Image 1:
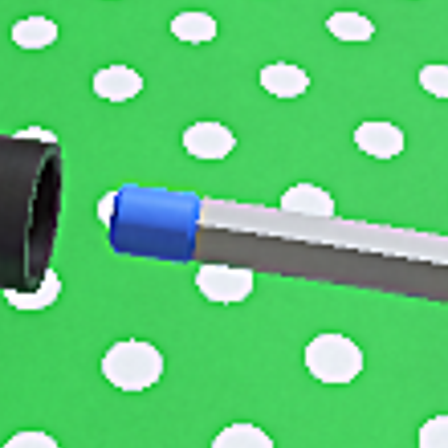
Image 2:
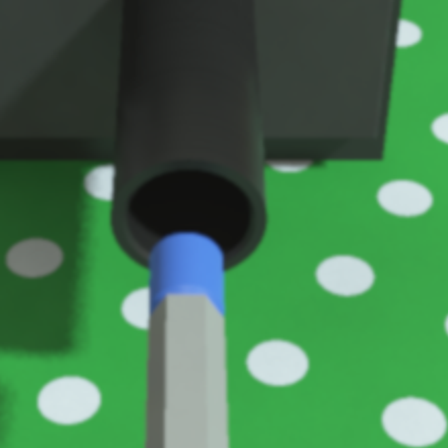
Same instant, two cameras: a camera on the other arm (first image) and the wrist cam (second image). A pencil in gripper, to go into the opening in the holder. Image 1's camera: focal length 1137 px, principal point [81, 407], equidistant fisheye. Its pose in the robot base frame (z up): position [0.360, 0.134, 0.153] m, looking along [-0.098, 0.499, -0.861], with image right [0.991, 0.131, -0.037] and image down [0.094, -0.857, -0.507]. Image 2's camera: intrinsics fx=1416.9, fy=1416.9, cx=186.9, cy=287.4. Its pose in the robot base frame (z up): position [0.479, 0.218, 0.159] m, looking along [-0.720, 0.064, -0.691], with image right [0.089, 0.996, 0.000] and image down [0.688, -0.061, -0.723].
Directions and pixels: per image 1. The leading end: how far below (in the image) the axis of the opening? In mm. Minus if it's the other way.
-1.3
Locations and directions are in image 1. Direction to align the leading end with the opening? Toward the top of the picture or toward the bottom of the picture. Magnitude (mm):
down, 1.3 mm
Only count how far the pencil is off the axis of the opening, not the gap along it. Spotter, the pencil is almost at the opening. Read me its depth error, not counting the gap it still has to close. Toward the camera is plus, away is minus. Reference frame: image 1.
+2.2 mm
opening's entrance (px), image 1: [44, 218]
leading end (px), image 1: [114, 218]
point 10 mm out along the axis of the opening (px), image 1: [117, 228]
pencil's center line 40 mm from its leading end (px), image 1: [418, 265]
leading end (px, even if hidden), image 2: [185, 256]
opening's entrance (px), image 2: [188, 221]
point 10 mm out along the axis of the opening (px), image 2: [188, 272]
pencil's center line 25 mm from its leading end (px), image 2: [186, 403]
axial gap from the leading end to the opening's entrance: 9.6 mm
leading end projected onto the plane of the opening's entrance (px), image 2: [185, 206]
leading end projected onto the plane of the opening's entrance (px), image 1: [42, 207]
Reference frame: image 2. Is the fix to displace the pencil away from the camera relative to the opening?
Yes
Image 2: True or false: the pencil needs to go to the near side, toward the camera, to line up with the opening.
False
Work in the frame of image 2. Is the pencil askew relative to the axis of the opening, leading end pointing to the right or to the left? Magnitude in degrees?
0 deg
